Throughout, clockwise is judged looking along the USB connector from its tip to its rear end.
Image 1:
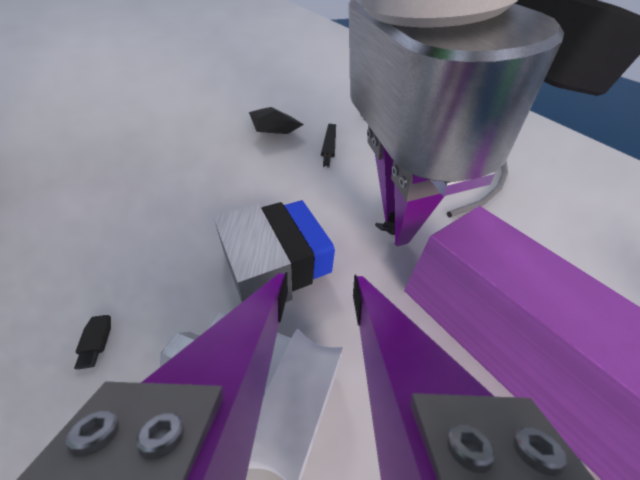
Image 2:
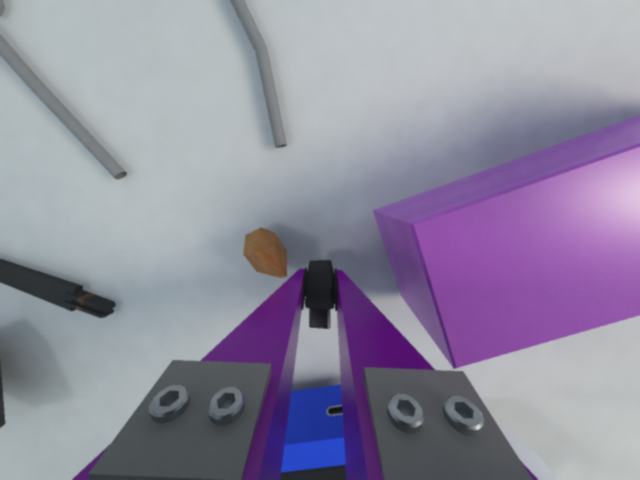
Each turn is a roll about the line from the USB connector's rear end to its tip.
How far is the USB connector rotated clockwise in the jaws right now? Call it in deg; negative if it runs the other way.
-20
